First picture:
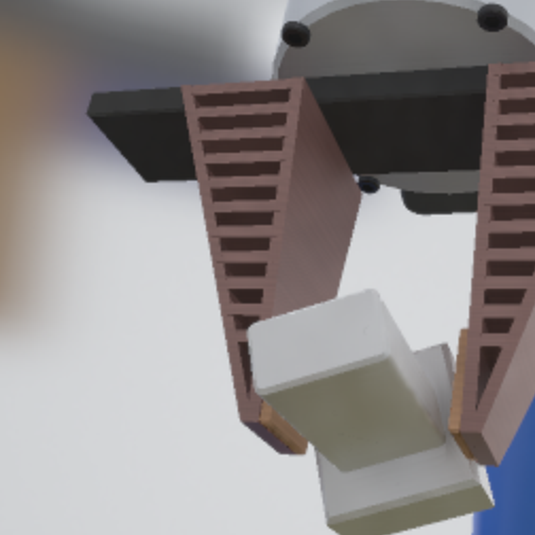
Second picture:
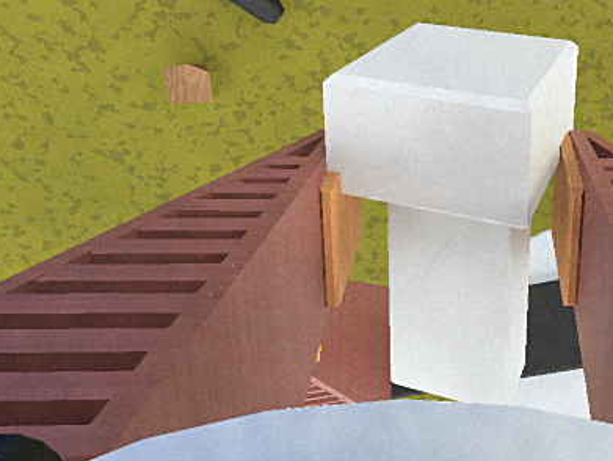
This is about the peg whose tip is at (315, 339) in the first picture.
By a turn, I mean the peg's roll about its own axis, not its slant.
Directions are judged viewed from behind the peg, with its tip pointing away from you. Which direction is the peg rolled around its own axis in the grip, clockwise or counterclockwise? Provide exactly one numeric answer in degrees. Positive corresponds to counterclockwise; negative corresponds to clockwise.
-19
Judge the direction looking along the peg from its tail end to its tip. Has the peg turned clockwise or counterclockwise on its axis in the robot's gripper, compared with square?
Clockwise
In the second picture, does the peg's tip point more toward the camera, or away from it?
Away
